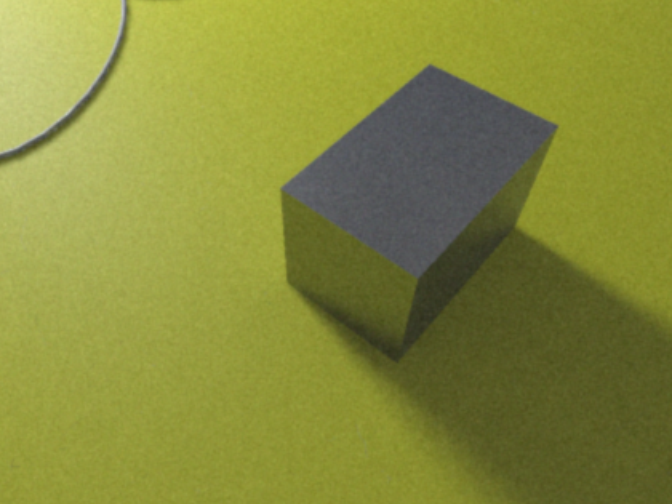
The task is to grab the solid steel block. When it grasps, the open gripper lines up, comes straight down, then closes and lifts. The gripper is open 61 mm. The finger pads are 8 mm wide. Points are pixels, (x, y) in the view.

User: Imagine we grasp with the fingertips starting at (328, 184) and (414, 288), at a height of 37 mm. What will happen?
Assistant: A finger hits the solid steel block on the way in.
